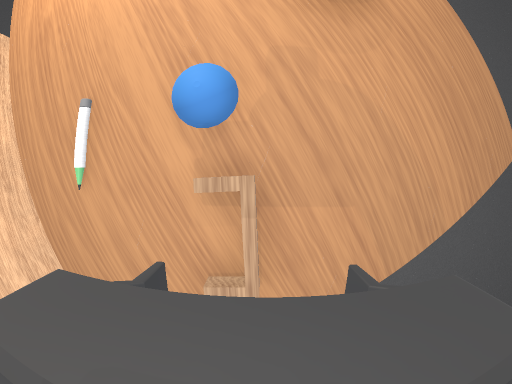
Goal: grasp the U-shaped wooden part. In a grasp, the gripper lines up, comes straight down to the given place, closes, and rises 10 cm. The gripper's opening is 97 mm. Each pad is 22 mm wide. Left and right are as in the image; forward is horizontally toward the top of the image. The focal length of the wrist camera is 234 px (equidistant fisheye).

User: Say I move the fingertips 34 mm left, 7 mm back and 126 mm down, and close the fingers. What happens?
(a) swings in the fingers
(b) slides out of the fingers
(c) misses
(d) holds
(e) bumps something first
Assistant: d

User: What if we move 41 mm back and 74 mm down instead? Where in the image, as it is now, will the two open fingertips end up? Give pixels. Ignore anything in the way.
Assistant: [201, 285] and [312, 287]

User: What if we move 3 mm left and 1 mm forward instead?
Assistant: [160, 277] and [340, 281]

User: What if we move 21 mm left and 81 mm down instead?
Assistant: [178, 238] and [289, 241]

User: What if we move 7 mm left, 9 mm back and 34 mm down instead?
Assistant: [176, 270] and [318, 273]
